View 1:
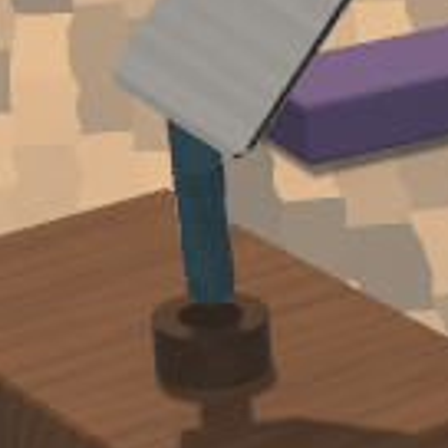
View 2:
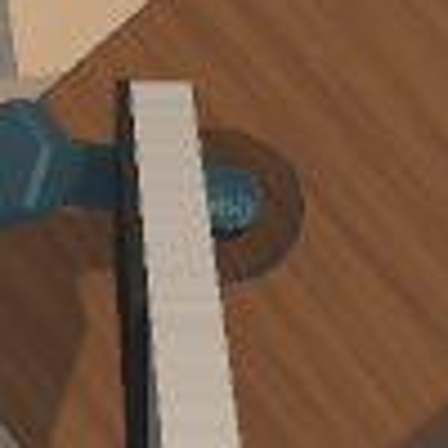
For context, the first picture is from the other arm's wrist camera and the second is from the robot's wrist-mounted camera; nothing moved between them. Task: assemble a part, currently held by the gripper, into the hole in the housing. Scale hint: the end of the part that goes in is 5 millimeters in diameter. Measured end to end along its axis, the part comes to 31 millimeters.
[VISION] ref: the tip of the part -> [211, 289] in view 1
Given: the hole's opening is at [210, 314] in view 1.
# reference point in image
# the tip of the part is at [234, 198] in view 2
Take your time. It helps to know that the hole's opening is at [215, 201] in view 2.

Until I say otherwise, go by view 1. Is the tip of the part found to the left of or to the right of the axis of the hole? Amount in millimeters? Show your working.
Tip at [211, 289], hole at [210, 314]
Gap along the axis ≈ 1.8 mm
Pushed straight in, it lands at [212, 306]
Its miss has a component of 2.8 px right
Scale that way ≈ 10.26 px/mm
Offset = 2.8 / 10.26 = 0.3 mm
Answer: Right, 0.3 mm
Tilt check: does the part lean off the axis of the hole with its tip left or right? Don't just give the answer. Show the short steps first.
Tip at [211, 289]
10 mm back along its center line: [202, 211]
If it were straight, that would be at [205, 195]
The difference has a component of 3.6 px left
At about 10.43 px/mm, that's 3.6 / 10.43 = 0.3 mm
Its tail end leans asin(0.3 / 10) = 2° that way, so its tip points right
Answer: Right
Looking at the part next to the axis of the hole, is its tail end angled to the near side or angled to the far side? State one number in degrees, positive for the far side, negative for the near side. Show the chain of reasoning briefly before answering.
If it were straight, the part would be seen about 67° from end-on
It's seen about 49° from end-on
Its tail end leans 67 - 49 = 18° to the near side, so its tip points to the far side
Answer: -18
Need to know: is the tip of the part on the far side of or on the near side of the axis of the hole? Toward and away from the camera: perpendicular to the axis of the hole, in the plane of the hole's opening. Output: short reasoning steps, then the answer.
View 1: tip at [211, 289], hole at [210, 314]
View 2: tip at [234, 198], hole at [215, 201]
Let g be the gap along the axis, d the offset away from view 1's camera, and s the offset to the right in view 1
s ≈ 0.3 mm
In view 1 it looks 2.5 mm out along the axis: 0.91 g + 0.4 d = 2.5
In view 2 it looks -1.3 mm out along the axis: 0.26 g - 0.84 d - 0.49 s = -1.3
Solving: g = 1.9 mm, d = 2.0 mm
Answer: Far side
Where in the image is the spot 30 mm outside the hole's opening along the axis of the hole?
[190, 24]
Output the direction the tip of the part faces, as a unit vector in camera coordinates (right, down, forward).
[-0.01, 0.74, 0.68]
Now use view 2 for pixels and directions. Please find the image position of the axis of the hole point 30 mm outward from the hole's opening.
[109, 157]
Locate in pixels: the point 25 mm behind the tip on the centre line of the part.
[48, 168]
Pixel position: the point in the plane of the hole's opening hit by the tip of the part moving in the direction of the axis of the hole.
[240, 200]
